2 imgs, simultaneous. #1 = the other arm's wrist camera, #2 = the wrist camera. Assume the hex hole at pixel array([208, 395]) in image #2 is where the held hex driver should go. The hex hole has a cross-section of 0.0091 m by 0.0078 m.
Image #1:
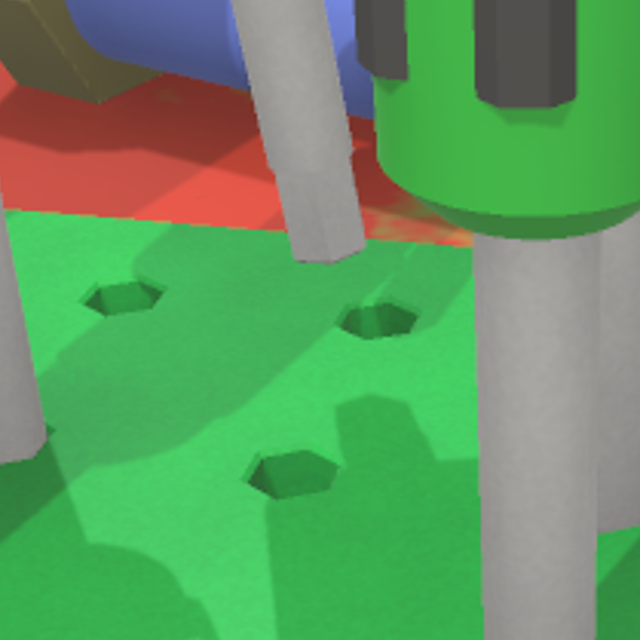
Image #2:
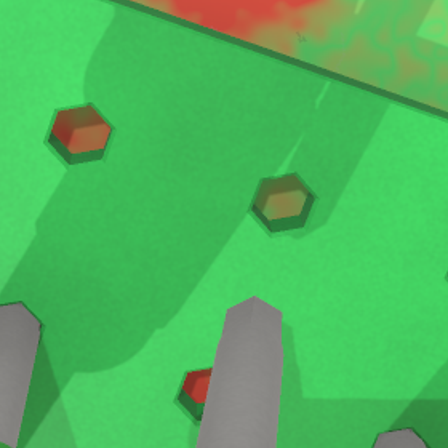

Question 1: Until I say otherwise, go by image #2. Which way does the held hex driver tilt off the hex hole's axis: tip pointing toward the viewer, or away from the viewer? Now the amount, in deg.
3° away
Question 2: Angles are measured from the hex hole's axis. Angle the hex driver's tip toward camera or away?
toward
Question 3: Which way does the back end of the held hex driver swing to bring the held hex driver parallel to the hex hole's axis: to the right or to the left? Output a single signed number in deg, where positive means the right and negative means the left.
7
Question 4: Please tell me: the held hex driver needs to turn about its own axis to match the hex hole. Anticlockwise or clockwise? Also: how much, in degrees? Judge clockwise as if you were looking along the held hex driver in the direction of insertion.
19° clockwise
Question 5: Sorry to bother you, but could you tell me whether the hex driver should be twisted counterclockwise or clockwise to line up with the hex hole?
Clockwise
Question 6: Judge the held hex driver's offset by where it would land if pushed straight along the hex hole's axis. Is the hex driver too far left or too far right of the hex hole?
right
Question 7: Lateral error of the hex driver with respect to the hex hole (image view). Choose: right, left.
Right
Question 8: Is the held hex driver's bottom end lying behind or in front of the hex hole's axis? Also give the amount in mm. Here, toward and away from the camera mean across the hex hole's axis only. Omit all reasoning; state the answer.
16.6 mm in front
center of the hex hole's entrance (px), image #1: (293, 470)
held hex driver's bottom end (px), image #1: (330, 249)
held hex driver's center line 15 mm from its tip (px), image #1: (300, 106)
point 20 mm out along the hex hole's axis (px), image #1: (274, 283)
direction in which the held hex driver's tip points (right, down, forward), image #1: [0.14, 0.84, 0.53]
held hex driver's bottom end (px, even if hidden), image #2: (254, 324)
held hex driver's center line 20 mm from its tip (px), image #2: (245, 387)
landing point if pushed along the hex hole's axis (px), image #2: (247, 283)
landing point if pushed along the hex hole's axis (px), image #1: (340, 374)
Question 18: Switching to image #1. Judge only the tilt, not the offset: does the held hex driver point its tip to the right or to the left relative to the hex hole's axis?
right
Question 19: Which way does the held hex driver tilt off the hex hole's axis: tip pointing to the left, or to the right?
right
